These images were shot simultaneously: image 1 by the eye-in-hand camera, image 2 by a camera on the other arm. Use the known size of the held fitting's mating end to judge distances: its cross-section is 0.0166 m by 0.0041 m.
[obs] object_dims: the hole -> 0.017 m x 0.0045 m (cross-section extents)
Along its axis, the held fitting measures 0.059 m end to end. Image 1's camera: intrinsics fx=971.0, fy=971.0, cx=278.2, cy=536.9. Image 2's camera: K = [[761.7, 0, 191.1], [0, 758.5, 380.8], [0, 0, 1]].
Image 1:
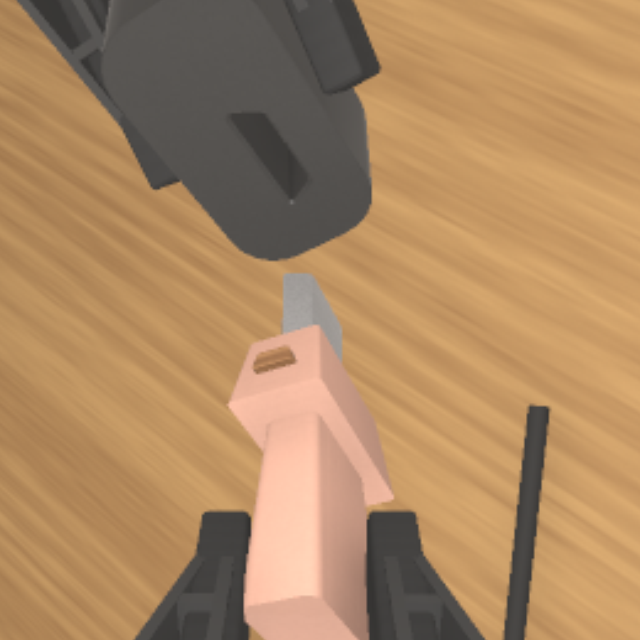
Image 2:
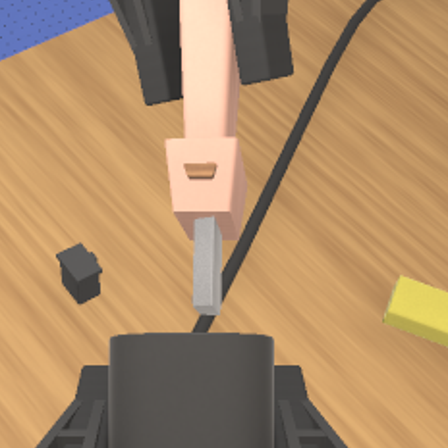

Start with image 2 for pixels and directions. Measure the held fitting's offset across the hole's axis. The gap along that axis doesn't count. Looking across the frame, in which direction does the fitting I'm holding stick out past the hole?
To the right.
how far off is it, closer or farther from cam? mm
farther, 20.9 mm
